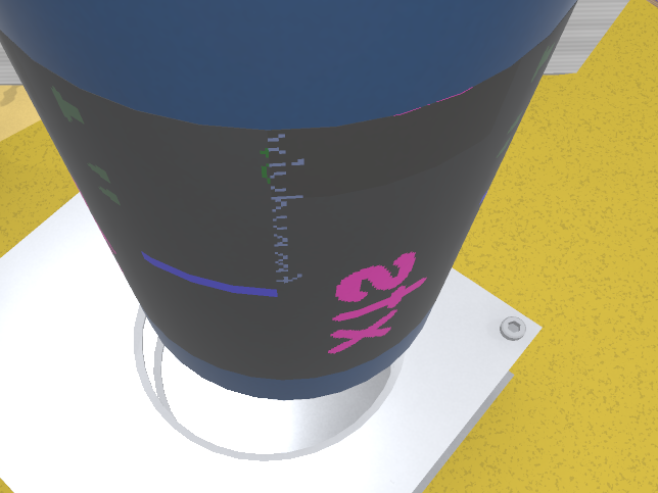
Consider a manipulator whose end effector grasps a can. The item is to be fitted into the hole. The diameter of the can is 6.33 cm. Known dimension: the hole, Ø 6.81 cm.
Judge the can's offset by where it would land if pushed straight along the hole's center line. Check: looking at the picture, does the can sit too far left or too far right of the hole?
Too far right
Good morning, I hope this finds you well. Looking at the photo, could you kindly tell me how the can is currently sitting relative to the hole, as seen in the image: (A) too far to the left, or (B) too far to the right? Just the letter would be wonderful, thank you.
B
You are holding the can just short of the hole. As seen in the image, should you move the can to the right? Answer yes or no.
No
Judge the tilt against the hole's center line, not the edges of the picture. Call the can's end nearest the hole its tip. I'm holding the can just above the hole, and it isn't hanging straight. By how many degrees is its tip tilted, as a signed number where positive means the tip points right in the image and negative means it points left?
-3°
